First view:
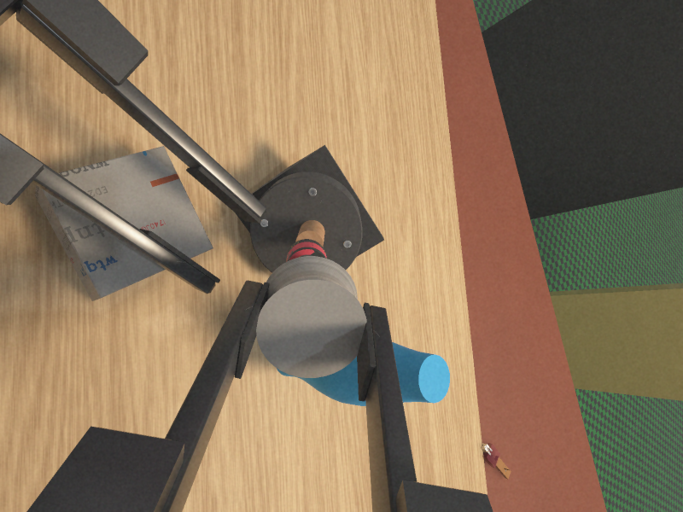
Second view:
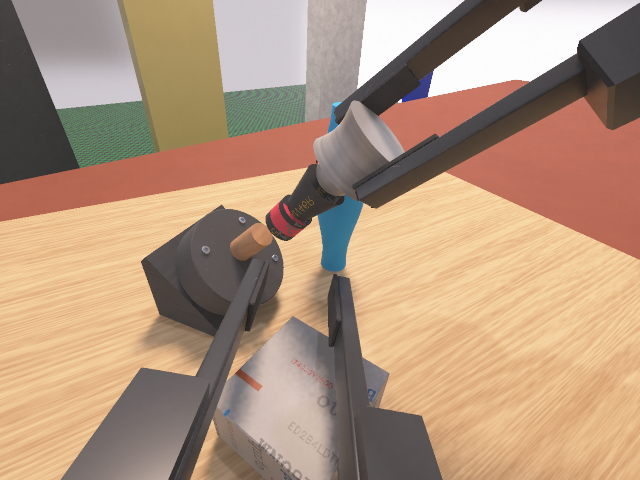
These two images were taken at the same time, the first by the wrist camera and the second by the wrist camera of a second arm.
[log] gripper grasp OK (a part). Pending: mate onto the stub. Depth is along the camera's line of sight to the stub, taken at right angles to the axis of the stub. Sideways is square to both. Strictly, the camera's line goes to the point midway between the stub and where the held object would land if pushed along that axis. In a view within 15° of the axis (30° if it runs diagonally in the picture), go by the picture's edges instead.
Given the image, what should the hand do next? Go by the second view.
Swing the part's back end 5° down in the image and 3° closer to the camera, pivoting on its leading end. Move the part 2 mm up in the image and 3 mm closer to the camera. Then push it straight on.
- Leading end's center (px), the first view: [306, 257]
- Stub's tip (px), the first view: [309, 244]
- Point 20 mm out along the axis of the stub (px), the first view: [306, 256]
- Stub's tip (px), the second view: [262, 234]
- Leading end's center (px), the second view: [279, 226]
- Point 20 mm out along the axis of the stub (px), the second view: [284, 218]
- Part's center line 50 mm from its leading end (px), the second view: [344, 168]
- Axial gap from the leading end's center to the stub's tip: 12 mm
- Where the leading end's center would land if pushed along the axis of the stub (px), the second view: [267, 235]
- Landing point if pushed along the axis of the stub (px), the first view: [308, 250]
